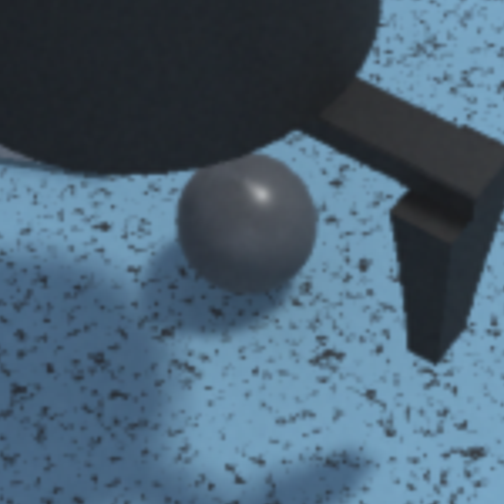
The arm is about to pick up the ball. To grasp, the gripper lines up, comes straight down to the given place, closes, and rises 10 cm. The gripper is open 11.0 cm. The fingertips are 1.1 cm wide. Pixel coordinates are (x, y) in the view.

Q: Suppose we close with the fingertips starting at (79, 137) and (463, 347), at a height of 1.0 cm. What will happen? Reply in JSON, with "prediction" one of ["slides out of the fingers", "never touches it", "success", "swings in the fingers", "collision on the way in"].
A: {"prediction": "success"}
